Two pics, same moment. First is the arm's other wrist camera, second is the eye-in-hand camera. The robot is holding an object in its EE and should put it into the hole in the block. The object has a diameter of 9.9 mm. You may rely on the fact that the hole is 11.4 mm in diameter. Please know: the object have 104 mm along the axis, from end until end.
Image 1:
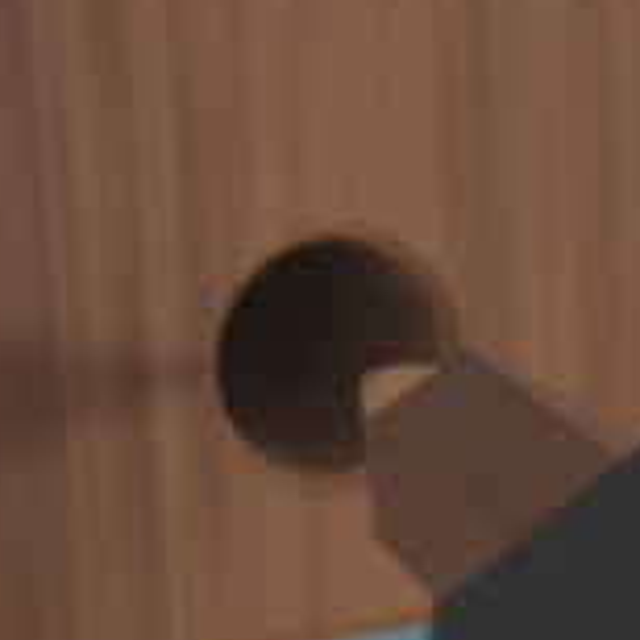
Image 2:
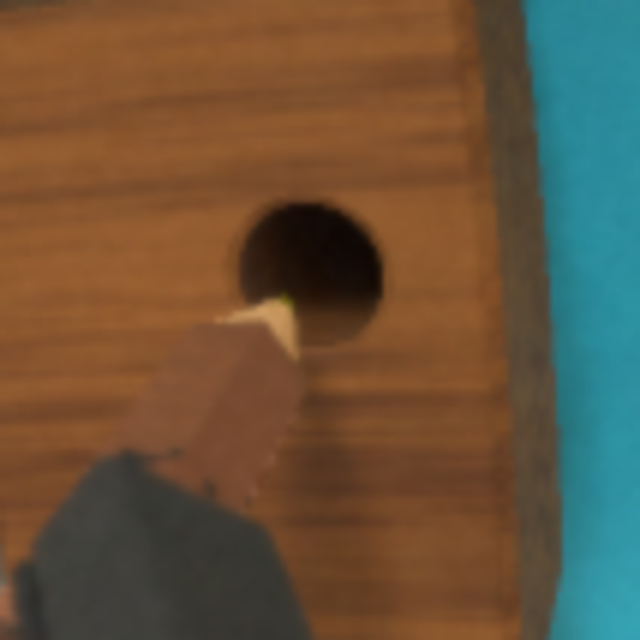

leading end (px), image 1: (371, 380)
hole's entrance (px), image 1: (334, 362)
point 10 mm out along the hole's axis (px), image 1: (409, 412)
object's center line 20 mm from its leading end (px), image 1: (502, 493)
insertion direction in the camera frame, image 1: [-0.35, -0.40, 0.85]
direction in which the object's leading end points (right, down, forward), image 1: [-0.26, -0.40, 0.88]
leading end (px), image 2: (285, 303)
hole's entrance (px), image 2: (308, 278)
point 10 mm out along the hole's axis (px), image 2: (282, 311)
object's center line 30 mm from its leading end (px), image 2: (182, 472)
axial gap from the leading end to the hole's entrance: 6.2 mm
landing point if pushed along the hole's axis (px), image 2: (301, 283)
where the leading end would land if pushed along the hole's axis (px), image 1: (326, 350)
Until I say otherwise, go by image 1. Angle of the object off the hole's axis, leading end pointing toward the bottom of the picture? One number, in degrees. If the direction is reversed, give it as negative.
1
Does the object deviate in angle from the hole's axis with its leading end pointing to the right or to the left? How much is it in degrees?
right, 5°
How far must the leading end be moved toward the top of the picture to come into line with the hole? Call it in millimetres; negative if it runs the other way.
-0.6
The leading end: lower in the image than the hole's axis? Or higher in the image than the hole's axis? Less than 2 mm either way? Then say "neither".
neither
